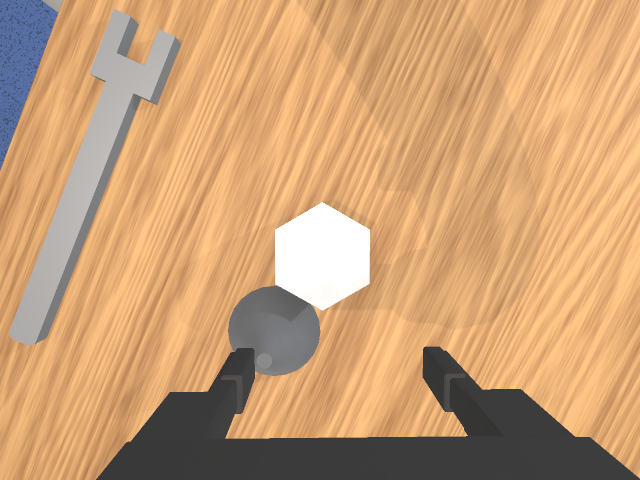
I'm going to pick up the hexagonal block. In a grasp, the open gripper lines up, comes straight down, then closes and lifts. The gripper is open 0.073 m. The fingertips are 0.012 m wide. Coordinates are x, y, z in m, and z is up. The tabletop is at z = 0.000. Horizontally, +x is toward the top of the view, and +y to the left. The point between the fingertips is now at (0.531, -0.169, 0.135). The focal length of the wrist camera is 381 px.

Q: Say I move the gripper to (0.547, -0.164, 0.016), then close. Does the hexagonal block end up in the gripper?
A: Yes
